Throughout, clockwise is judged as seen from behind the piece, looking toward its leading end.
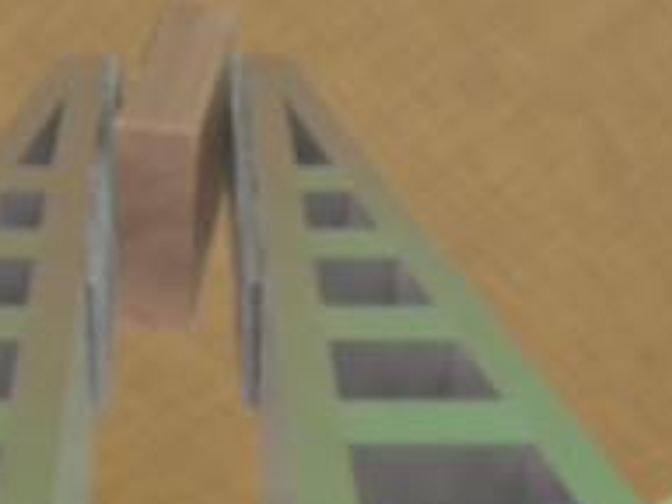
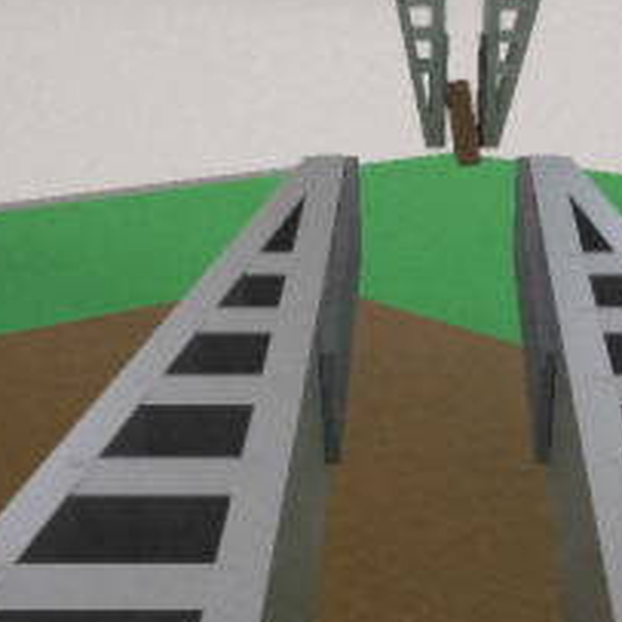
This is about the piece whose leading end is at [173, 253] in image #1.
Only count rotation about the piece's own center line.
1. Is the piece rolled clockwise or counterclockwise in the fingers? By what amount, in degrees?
Clockwise, 10 deg
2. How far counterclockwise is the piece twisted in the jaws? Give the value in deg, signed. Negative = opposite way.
-10
